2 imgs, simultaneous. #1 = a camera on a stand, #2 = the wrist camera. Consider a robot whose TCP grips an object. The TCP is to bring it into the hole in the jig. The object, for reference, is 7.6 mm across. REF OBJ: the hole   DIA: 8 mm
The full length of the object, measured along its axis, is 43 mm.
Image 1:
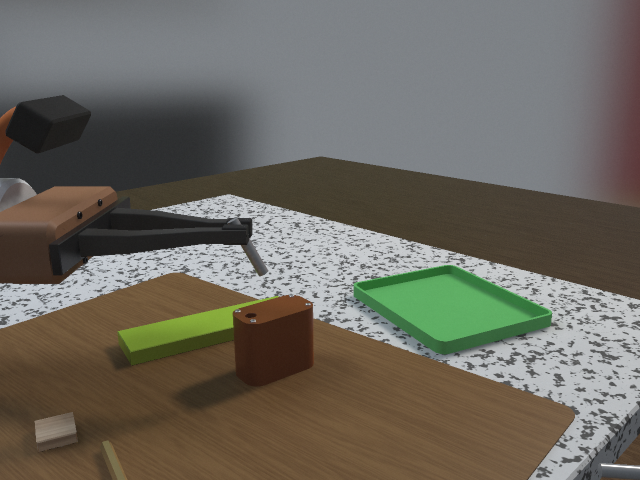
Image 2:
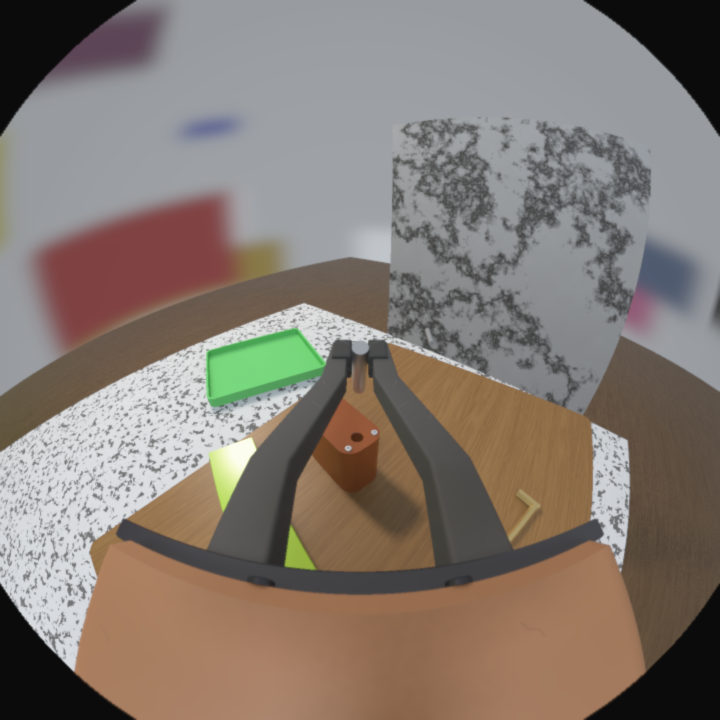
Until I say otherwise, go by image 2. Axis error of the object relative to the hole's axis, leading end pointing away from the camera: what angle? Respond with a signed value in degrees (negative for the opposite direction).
27

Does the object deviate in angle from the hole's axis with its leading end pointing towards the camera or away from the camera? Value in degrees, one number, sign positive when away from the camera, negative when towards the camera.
27

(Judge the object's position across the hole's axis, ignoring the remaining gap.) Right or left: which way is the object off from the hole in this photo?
It's off to the right.

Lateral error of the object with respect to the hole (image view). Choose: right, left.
Right

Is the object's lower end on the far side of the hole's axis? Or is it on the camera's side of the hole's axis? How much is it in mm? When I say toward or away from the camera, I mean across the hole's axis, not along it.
10.5 mm to the far side

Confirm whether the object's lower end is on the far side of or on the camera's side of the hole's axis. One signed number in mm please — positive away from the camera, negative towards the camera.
10.5
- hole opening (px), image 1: x=250, y=315
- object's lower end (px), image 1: x=263, y=273
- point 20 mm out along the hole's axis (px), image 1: x=249, y=288
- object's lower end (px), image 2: x=358, y=387
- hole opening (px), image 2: x=357, y=437
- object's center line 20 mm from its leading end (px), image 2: x=359, y=371
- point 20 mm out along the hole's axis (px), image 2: x=356, y=414
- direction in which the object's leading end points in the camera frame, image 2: [-0.02, 0.51, 0.86]
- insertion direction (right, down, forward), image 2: [0.00, 0.85, 0.53]
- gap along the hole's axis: 31.8 mm
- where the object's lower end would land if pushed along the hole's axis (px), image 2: x=359, y=425
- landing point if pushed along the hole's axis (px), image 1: x=265, y=316
